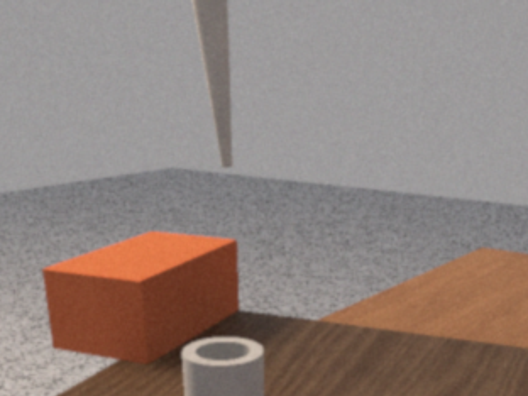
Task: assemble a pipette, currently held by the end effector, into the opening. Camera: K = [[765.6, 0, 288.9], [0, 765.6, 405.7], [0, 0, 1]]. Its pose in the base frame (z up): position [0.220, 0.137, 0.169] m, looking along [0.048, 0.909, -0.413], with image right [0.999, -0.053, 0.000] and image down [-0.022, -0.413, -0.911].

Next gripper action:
Swing the pipette's back end 4 degrees right and 2 degrees closer to the camera, pivoting on its tip. Move the pipette 2 mm left and 2 mm farther from the camera. Then guide it straight in.
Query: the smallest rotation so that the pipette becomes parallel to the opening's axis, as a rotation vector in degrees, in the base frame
[2, 4, 0]
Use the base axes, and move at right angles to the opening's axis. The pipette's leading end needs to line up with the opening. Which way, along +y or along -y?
+y
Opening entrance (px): (222, 350)
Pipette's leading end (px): (227, 167)
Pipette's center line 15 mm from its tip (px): (218, 85)
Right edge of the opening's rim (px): (250, 349)
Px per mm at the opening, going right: 4.5
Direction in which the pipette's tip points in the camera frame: [0.08, 0.92, 0.38]
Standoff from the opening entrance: 39 mm
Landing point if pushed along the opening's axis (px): (233, 353)
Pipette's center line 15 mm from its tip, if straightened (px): (224, 84)
